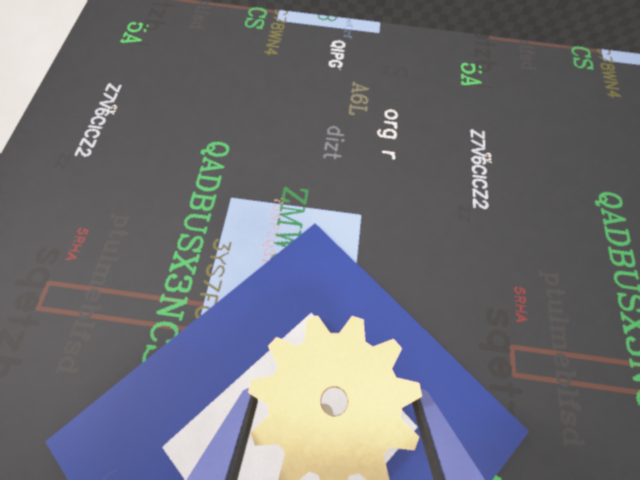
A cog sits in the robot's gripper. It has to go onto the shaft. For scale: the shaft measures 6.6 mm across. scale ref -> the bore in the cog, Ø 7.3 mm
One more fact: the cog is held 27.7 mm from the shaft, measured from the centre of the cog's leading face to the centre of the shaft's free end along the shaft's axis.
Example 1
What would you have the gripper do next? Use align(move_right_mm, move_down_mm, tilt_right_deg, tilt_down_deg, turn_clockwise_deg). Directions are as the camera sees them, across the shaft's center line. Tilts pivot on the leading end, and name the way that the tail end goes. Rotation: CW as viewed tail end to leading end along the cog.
align(-1.7, 2.3, 4, -3, 0)
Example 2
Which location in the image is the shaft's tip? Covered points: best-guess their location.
(323, 413)
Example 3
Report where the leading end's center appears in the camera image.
(334, 401)
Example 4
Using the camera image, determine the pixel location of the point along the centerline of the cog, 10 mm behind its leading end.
(334, 401)
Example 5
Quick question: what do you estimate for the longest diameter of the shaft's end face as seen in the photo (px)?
21 px
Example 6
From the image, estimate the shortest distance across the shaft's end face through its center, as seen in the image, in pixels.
19 px
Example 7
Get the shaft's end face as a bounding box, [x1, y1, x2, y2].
[314, 403, 333, 424]
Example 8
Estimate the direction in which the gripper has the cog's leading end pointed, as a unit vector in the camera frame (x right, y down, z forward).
[0.03, 0.38, 0.92]
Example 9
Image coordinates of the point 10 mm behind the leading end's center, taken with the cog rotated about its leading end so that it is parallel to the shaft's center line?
(336, 399)
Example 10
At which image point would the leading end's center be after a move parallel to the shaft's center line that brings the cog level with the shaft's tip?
(328, 406)
